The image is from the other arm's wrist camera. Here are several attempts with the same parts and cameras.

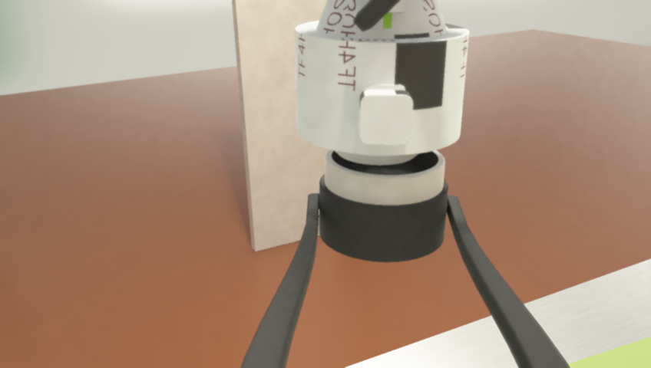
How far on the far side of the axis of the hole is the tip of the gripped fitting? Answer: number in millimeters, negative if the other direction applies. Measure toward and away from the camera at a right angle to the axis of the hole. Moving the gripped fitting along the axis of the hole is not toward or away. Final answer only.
0

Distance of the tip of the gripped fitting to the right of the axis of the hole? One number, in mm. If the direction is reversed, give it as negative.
-2

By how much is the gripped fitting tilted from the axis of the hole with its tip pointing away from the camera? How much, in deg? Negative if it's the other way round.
-0.2

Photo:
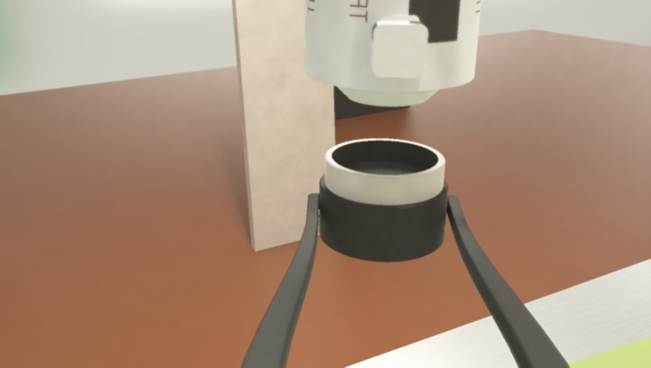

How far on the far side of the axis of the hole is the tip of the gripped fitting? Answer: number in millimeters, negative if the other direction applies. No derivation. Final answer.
0

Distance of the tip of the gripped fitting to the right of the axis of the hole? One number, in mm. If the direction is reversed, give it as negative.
0

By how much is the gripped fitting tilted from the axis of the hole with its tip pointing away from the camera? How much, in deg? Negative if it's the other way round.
0.0

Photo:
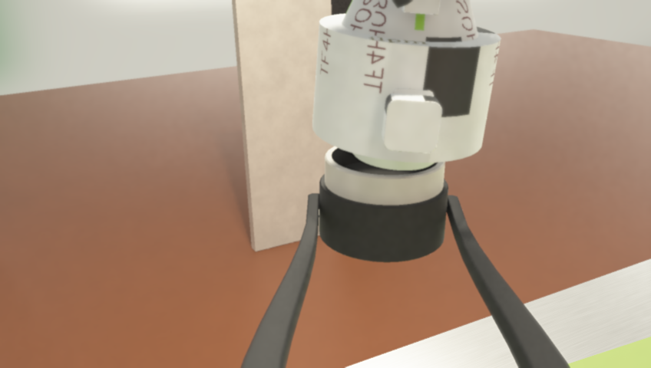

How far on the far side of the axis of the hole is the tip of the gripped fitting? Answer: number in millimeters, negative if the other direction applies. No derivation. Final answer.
-6

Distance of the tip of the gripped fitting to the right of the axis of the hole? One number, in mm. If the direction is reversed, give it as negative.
2

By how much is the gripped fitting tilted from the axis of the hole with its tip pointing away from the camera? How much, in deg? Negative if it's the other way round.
1.1
